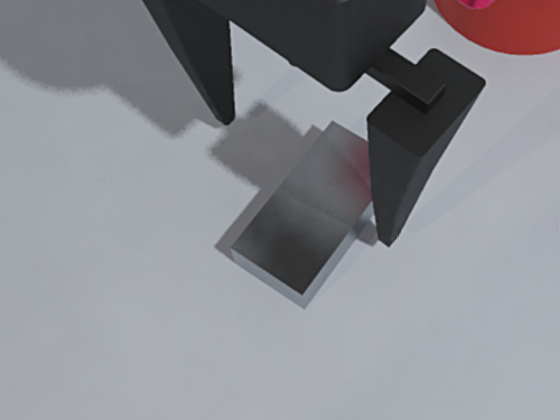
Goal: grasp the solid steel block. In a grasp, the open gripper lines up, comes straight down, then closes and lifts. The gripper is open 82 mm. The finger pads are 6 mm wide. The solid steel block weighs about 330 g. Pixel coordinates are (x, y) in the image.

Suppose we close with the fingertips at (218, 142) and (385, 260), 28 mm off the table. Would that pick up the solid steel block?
No
